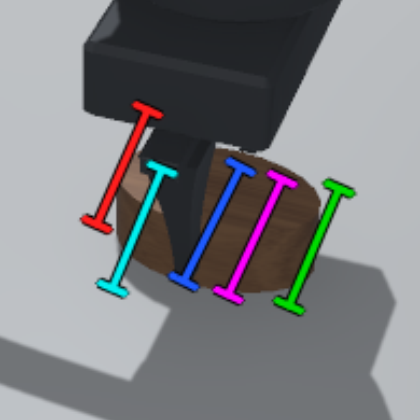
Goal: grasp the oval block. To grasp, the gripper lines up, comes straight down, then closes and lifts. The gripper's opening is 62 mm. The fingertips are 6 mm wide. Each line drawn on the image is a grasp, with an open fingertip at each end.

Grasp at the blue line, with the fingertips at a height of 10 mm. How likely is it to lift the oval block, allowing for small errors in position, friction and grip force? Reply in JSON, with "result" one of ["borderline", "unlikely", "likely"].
{"result": "likely"}
